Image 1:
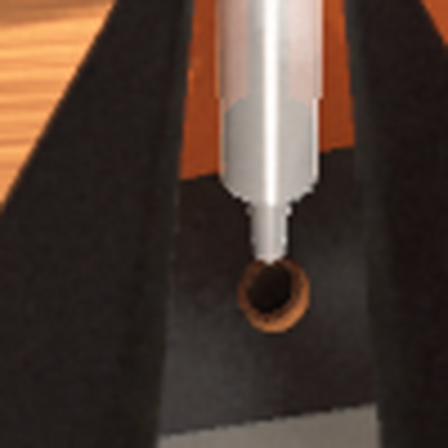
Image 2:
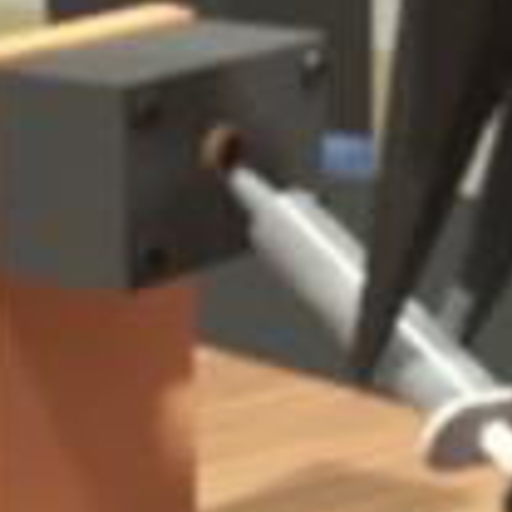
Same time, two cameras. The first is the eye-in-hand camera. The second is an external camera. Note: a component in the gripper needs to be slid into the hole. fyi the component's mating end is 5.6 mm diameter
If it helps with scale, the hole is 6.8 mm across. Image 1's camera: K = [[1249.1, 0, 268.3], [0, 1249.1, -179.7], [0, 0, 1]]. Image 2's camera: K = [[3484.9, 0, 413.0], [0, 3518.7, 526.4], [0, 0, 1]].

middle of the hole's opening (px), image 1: [270, 288]
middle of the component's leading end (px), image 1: [268, 249]
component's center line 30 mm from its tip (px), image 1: [268, 64]
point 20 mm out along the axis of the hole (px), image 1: [218, 229]
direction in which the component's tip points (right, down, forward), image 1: [0.00, 0.91, 0.41]
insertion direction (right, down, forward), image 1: [0.32, 0.63, 0.71]
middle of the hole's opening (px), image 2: [230, 155]
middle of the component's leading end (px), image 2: [241, 181]
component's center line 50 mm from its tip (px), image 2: [402, 345]
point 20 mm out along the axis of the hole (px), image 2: [326, 168]
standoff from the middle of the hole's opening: 2.8 mm
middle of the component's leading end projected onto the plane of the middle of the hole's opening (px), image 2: [227, 179]
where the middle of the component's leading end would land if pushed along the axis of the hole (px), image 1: [275, 257]
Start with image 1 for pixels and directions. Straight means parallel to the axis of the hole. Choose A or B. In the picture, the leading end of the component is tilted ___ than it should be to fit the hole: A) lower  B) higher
A
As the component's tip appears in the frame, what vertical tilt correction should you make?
Tip tilted up
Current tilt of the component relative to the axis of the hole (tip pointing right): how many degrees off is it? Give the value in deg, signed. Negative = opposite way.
-17
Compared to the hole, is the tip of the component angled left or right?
Left.
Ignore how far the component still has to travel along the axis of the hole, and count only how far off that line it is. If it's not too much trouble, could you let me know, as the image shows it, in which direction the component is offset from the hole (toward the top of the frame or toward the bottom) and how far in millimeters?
Toward the top of the frame, 4.1 mm
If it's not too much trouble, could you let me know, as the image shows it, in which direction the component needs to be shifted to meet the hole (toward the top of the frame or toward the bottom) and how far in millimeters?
Toward the bottom of the frame, 4.1 mm
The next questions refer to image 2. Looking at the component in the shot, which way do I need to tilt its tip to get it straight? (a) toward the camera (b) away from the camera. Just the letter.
a
